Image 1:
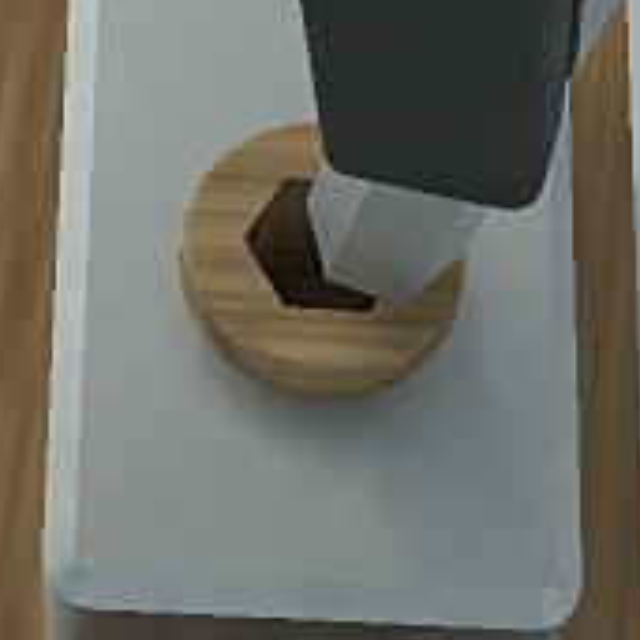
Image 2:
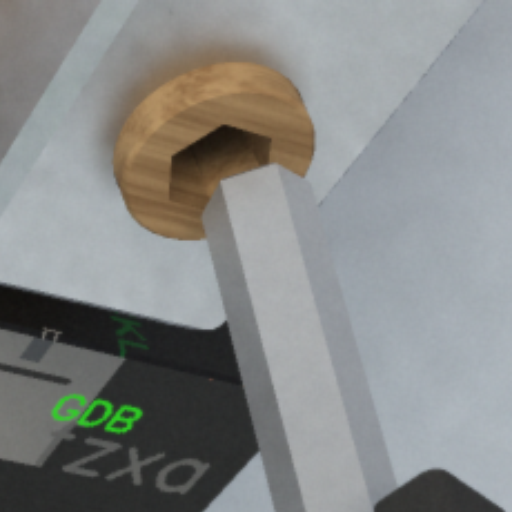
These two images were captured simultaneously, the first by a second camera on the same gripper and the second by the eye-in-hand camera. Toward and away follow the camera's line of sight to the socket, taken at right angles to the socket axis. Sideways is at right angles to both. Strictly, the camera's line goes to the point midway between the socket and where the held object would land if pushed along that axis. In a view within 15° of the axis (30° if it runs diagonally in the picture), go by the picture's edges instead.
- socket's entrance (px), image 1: [327, 244]
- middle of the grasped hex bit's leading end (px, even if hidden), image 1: [382, 231]
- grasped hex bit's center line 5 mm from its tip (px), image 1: [397, 201]
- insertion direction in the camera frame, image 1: [-0.16, 0.28, 0.95]
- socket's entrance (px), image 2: [219, 169]
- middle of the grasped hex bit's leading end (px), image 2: [253, 194]
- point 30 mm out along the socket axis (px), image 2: [324, 432]
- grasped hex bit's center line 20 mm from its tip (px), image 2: [306, 391]
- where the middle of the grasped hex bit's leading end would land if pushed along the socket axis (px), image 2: [247, 178]
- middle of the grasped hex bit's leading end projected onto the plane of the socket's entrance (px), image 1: [377, 249]

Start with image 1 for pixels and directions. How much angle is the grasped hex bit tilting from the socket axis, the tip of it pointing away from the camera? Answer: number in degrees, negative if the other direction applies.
+9

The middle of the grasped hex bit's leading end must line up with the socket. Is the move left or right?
left

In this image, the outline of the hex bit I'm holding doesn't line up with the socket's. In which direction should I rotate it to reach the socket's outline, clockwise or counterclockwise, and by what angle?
Counterclockwise, 14°.

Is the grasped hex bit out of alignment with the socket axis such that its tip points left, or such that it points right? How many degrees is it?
4° left

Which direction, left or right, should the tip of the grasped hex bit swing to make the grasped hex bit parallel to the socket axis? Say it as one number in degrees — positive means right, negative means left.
+4

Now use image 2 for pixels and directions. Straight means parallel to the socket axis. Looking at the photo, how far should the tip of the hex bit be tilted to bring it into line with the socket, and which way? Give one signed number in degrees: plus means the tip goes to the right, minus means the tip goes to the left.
-6°
